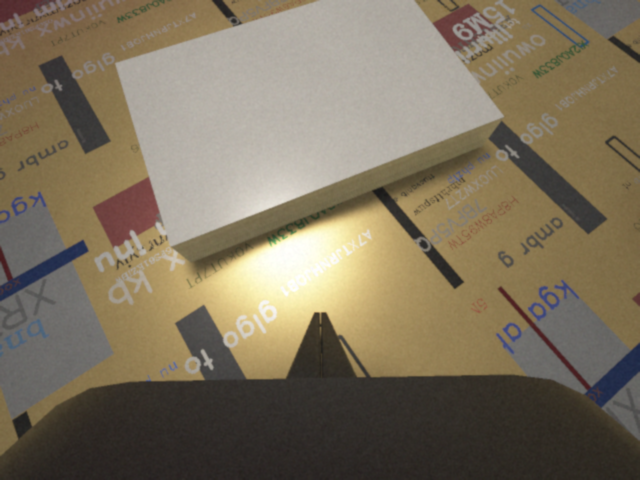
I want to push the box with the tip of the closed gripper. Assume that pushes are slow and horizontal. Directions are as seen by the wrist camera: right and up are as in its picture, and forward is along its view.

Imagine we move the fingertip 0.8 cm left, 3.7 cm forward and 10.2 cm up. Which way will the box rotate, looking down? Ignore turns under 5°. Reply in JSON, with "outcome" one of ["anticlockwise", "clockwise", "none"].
{"outcome": "none"}
